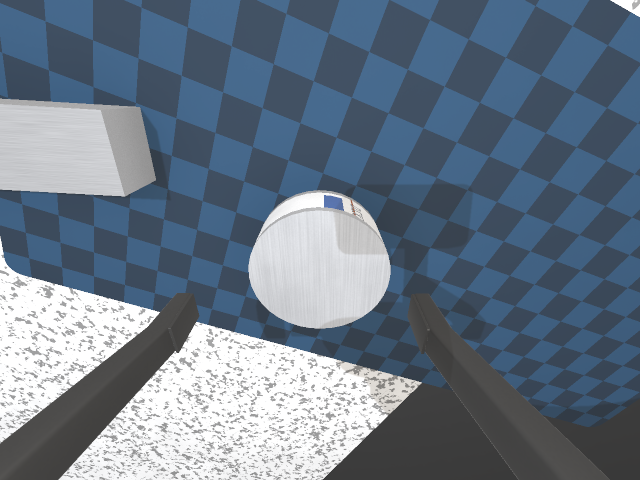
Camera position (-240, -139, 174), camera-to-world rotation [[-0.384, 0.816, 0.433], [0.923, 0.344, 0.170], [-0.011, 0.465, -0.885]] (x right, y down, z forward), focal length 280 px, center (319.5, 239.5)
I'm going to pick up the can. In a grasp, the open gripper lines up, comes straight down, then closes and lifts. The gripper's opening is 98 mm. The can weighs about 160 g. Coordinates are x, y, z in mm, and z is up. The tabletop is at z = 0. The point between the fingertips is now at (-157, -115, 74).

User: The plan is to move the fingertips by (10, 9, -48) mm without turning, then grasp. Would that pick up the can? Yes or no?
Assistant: Yes

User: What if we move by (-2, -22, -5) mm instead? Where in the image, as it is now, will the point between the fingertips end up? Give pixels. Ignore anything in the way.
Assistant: (260, 280)

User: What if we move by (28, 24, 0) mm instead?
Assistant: (325, 357)

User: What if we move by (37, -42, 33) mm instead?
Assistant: (161, 397)

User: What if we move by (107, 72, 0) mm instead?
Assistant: (345, 451)

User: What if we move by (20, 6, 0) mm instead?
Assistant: (300, 337)

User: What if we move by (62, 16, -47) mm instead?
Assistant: (296, 330)

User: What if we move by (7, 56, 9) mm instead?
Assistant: (404, 363)

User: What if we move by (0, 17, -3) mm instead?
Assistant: (336, 311)
